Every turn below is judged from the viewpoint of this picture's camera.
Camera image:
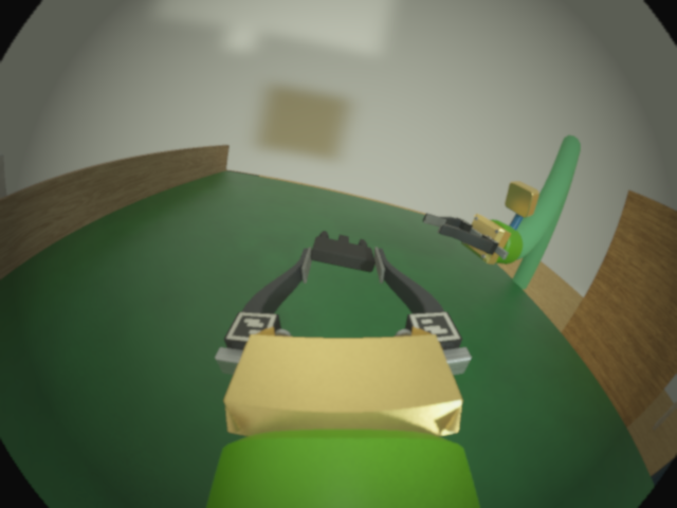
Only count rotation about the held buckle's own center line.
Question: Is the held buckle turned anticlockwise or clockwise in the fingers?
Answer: Clockwise
